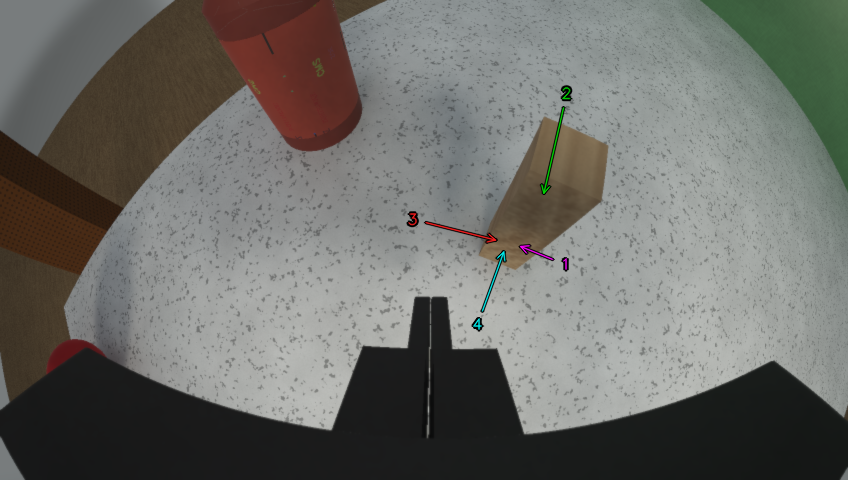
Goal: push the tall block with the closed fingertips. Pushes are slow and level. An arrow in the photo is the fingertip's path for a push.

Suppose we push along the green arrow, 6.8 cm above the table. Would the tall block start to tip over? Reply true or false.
true
